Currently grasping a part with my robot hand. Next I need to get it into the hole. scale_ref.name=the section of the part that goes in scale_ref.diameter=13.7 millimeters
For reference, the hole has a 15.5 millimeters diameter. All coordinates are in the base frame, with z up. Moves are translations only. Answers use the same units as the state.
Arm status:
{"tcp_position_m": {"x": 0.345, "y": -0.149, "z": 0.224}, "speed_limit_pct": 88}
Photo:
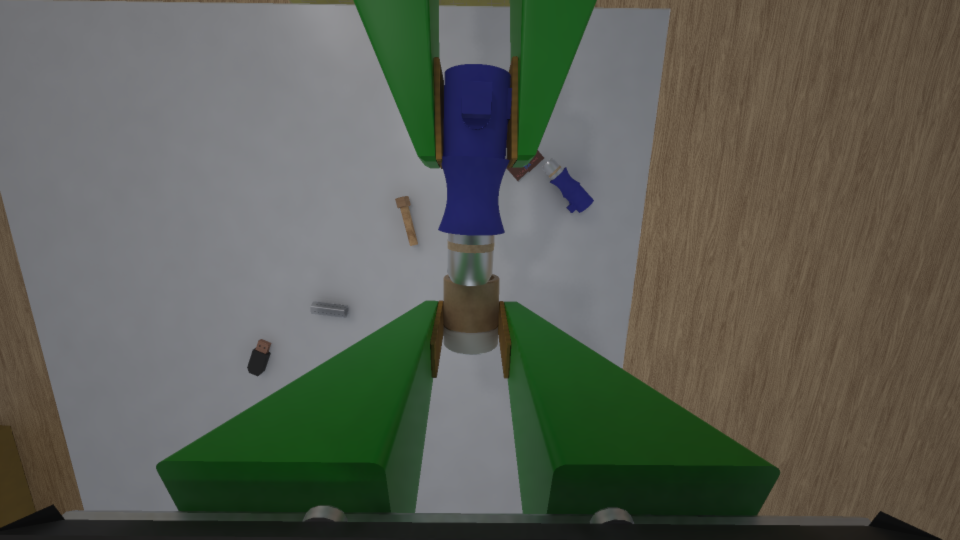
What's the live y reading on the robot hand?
-0.149 m
